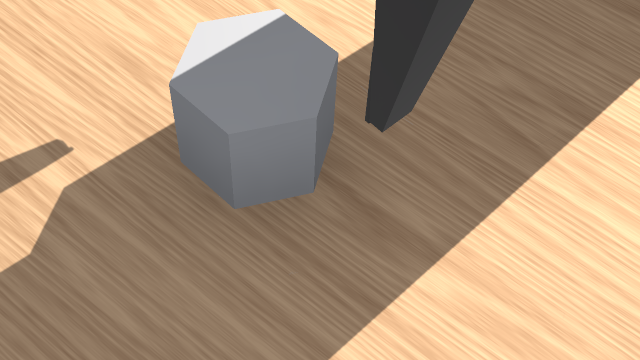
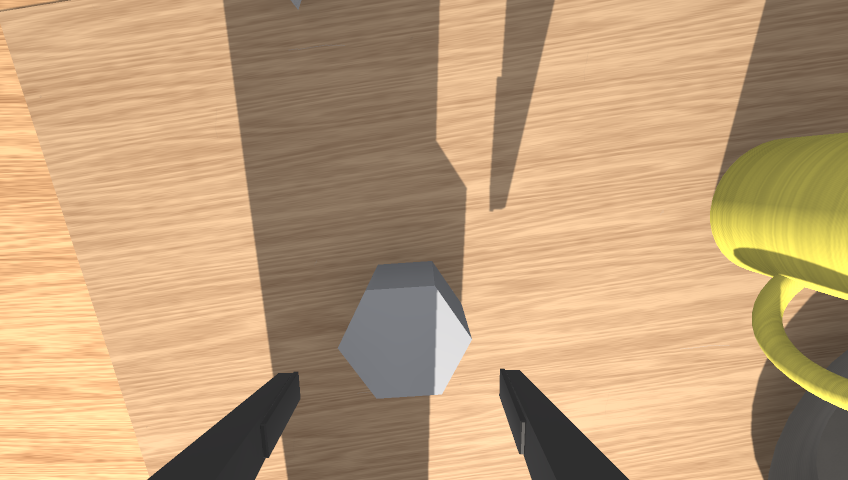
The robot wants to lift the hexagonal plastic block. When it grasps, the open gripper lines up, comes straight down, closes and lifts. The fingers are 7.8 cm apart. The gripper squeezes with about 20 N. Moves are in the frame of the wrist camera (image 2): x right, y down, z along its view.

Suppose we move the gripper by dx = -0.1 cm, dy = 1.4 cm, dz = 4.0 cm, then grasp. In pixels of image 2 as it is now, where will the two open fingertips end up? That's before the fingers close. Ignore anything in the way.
(325, 381) and (481, 379)

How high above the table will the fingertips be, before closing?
1.0 cm

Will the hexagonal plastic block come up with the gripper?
No

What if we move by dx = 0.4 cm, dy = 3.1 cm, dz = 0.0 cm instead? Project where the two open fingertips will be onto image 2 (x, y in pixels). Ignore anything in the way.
(309, 464) and (508, 461)

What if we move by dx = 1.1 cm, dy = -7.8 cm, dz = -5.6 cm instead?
(266, 148) and (593, 144)

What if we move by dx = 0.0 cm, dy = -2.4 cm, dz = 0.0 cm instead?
(299, 322) and (499, 320)

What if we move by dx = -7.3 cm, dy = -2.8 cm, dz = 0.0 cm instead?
(113, 313) and (313, 310)

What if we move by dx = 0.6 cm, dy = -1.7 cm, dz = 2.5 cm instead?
(330, 325) and (500, 322)

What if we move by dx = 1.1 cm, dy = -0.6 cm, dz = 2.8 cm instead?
(342, 348) and (509, 346)

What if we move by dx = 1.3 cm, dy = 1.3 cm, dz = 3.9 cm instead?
(351, 380) and (508, 378)
